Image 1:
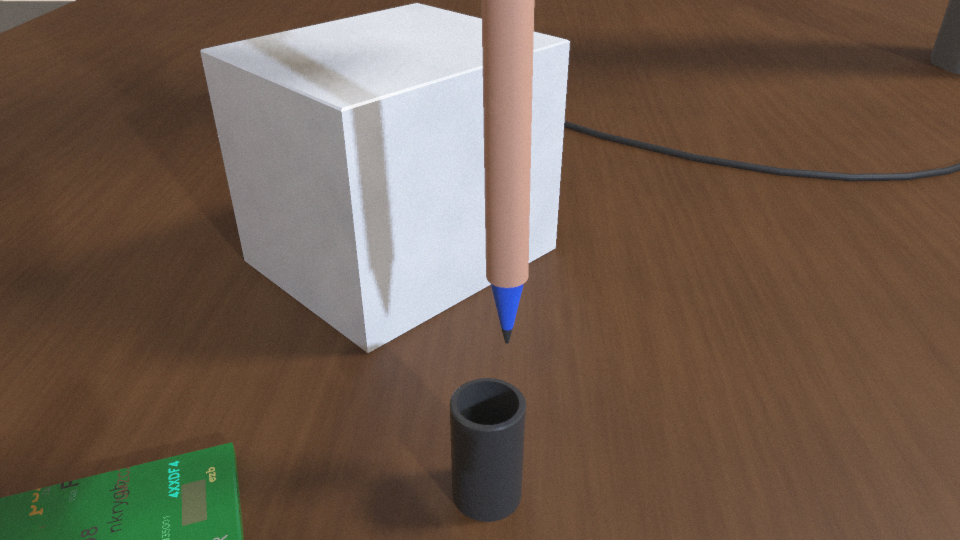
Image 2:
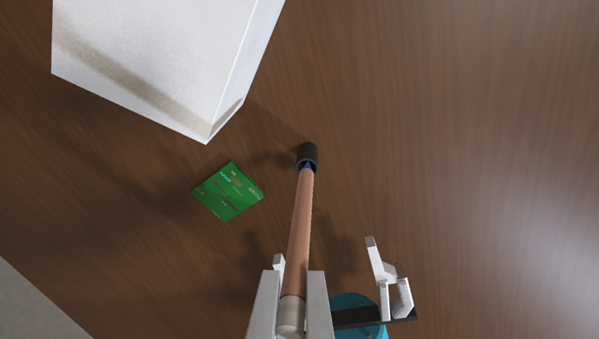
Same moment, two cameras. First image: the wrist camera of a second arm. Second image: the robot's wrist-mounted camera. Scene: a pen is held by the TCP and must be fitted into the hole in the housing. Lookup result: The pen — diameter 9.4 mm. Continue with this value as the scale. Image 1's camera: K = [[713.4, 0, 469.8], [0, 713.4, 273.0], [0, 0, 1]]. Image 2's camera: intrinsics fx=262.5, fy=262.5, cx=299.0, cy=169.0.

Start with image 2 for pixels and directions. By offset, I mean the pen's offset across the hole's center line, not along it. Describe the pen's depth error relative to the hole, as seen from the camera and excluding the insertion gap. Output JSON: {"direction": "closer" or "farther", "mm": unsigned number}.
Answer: {"direction": "closer", "mm": 11.4}
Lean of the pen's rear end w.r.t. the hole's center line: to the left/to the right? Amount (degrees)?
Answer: left, 1 deg
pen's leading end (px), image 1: x=507, y=342
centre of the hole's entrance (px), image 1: x=487, y=402
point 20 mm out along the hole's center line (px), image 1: x=488, y=333
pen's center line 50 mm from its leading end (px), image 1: x=507, y=142
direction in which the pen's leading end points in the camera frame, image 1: [0.03, 0.84, 0.54]
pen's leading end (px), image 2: x=308, y=161
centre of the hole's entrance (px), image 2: x=306, y=168
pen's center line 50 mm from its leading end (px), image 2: x=303, y=203
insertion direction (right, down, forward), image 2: [0.06, -0.49, 0.87]
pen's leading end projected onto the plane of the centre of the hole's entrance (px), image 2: x=308, y=155
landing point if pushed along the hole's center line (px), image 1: x=506, y=372
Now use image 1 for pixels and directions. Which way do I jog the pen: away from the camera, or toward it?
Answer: toward
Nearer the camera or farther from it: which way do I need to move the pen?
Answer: Nearer the camera.
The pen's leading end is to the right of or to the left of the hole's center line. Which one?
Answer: right
